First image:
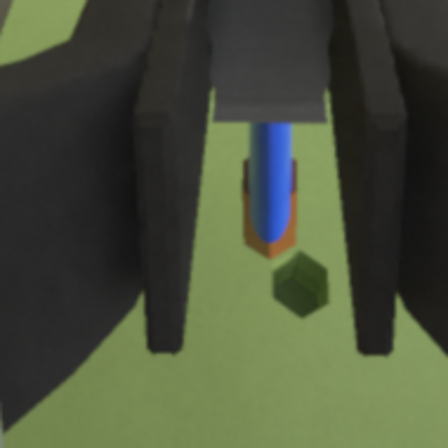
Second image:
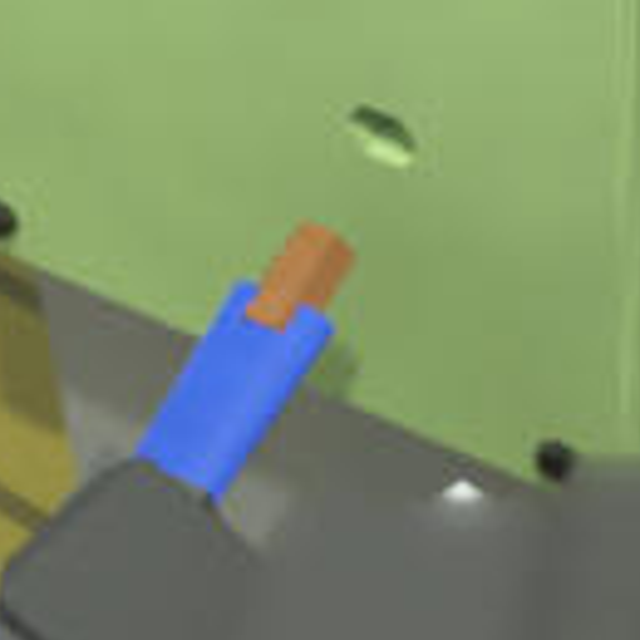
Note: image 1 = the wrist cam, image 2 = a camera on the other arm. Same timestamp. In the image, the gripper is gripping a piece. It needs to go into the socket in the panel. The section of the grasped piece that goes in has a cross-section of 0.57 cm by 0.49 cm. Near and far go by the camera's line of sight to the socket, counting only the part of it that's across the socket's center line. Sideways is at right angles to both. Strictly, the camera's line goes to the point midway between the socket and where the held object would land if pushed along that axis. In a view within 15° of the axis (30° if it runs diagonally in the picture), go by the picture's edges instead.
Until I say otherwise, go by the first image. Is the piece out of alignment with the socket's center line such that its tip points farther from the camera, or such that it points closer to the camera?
Farther
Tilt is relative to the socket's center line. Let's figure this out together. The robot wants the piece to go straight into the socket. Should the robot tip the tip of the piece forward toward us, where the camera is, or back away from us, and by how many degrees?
Forward toward us, 3 degrees.
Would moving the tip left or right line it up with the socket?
Right
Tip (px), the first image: (269, 230)
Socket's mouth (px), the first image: (300, 283)
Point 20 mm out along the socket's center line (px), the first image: (341, 166)
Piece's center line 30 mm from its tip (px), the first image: (269, 13)
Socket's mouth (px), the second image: (382, 136)
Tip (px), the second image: (326, 242)
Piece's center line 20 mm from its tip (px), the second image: (188, 457)
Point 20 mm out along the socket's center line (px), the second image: (241, 321)
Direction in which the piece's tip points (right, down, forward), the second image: [0.44, -0.74, 0.51]
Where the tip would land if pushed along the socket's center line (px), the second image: (379, 171)
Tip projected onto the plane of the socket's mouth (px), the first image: (257, 273)
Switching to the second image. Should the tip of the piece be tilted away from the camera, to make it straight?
Yes
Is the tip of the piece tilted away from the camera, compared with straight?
No
